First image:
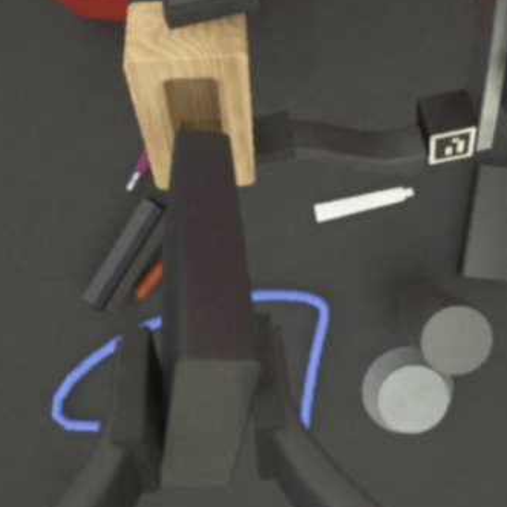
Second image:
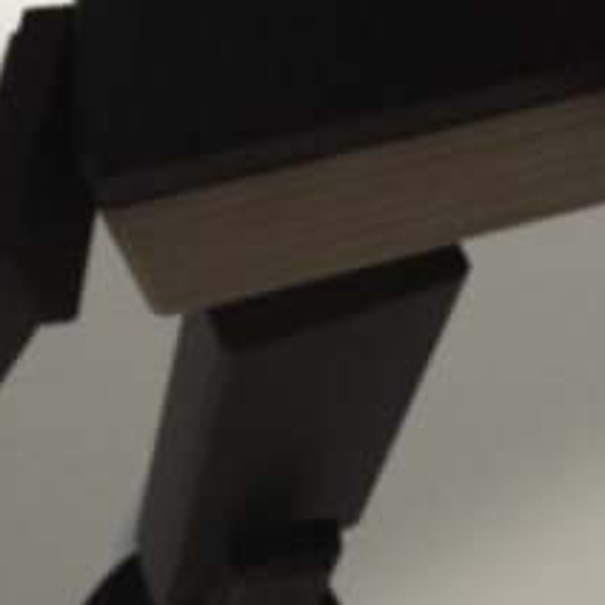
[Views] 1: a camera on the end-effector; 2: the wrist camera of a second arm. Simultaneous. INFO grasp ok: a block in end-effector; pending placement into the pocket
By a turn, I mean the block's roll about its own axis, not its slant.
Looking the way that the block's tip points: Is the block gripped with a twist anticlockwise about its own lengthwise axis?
No
